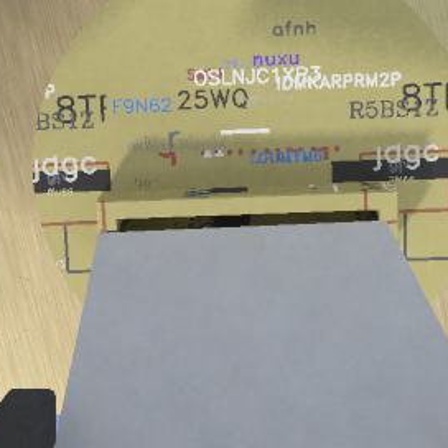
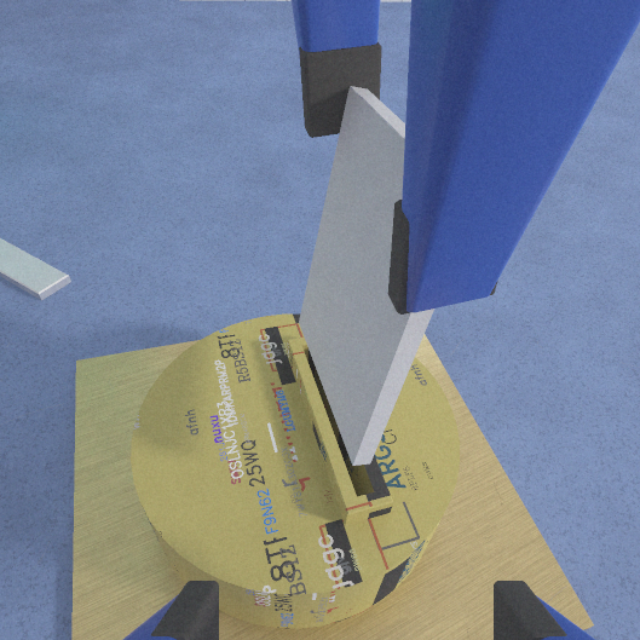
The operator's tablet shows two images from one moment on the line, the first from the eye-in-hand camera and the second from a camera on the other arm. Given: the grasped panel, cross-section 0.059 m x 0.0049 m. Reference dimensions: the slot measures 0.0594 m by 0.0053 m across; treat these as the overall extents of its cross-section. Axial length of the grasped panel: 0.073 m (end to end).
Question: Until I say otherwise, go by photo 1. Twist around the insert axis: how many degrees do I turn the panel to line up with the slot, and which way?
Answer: 2°, counterclockwise

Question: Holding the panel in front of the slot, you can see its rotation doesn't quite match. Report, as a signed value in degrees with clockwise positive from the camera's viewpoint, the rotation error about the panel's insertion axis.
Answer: +2 degrees

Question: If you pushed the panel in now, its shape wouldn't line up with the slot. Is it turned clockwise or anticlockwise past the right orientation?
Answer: It's turned clockwise past it.

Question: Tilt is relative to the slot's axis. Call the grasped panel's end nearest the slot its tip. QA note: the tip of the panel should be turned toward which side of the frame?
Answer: Right

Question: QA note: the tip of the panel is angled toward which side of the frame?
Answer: Left

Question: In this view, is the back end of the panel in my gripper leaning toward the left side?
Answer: No

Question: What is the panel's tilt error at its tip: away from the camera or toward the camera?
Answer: The tip is off by 10° toward the camera.

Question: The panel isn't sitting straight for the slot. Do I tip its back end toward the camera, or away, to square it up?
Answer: Toward

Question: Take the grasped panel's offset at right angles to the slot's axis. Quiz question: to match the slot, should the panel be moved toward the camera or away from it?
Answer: Away from it

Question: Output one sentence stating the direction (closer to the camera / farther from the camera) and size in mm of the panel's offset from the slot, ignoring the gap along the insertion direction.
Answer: The panel is 2.6 mm closer to the camera.

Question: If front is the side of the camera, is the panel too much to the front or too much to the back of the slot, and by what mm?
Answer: Too much to the front, 2.6 mm.
